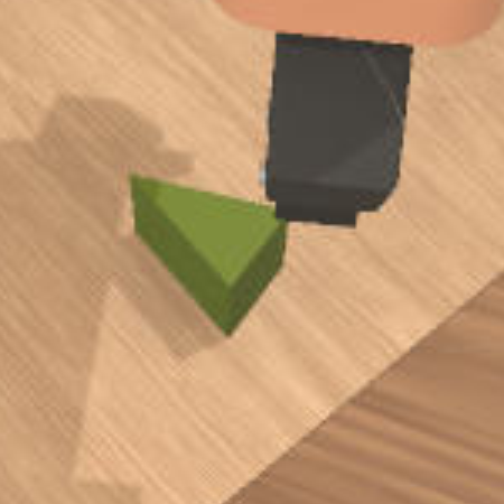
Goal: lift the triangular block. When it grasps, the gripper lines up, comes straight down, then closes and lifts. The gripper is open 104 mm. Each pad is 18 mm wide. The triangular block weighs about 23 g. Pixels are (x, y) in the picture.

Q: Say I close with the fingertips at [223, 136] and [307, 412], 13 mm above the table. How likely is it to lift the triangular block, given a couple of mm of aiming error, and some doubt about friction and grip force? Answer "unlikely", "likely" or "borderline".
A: borderline
